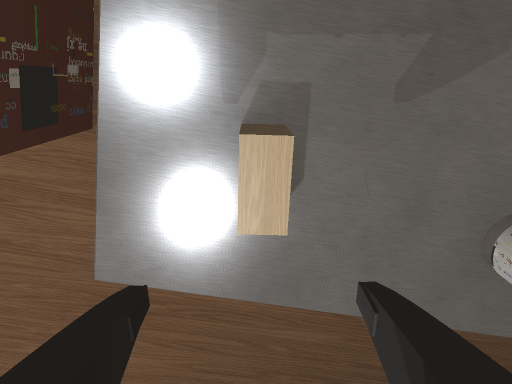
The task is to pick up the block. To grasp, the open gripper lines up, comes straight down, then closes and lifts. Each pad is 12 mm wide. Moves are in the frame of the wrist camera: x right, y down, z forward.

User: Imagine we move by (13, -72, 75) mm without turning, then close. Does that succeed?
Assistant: No
